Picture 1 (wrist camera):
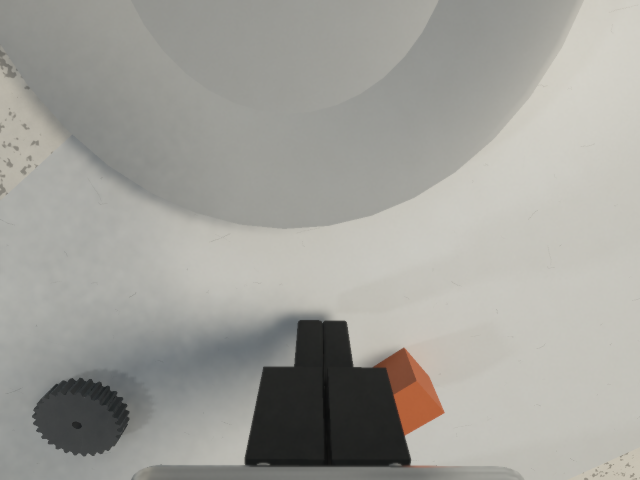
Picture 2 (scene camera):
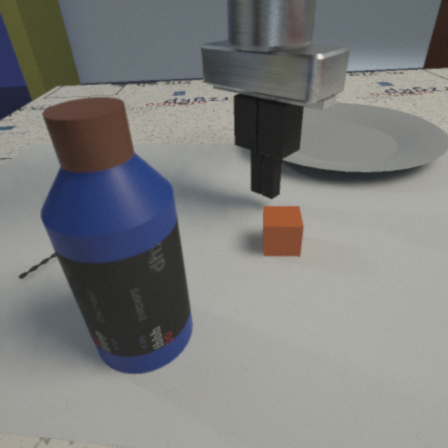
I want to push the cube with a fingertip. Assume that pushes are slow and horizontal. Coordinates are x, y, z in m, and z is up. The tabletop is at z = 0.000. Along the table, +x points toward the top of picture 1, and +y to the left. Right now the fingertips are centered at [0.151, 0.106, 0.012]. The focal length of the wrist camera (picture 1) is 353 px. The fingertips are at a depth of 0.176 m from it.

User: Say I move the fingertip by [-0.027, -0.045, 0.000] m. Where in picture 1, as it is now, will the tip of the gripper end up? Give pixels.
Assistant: [407, 372]

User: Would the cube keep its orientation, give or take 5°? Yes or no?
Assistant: No
